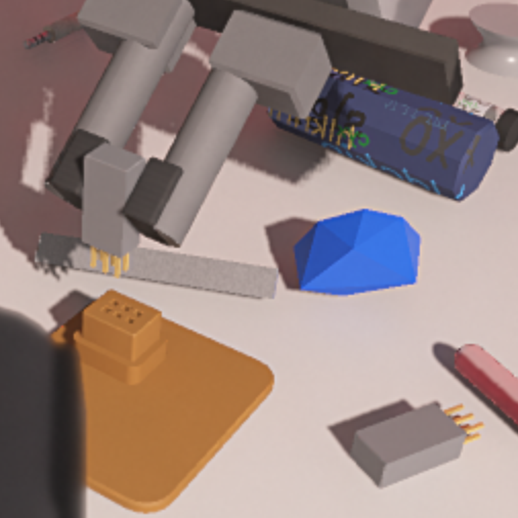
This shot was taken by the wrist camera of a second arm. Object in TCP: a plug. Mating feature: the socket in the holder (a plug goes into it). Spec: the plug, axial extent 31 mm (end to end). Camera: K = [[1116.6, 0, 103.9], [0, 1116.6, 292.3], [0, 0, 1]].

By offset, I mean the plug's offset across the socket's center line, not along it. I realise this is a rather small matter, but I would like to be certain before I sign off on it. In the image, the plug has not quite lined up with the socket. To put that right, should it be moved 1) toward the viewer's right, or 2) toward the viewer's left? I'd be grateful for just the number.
1
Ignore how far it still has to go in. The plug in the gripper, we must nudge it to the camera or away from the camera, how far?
To the camera, 3.0 mm.
